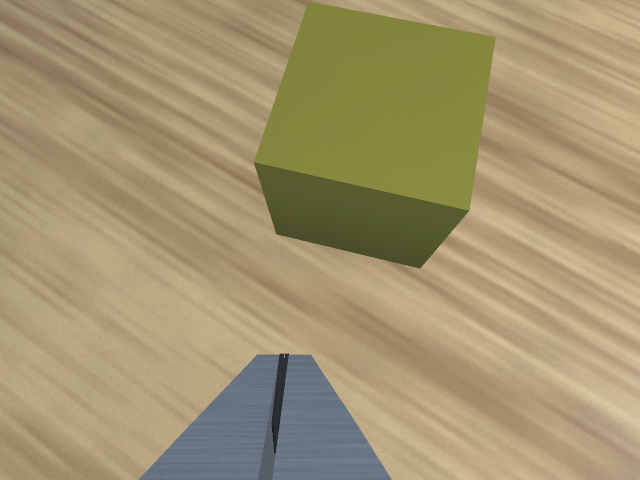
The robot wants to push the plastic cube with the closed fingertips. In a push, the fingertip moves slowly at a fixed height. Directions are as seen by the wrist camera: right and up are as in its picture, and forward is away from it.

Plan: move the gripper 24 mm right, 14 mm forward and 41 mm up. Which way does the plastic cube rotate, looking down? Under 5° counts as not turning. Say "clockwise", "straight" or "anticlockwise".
anticlockwise

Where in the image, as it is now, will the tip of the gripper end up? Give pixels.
(370, 216)

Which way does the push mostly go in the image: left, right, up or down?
up

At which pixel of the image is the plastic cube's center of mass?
(370, 149)

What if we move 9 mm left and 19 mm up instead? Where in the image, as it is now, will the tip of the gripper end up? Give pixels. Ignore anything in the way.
(250, 297)

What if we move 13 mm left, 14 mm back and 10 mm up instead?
(223, 342)

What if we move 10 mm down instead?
(285, 404)
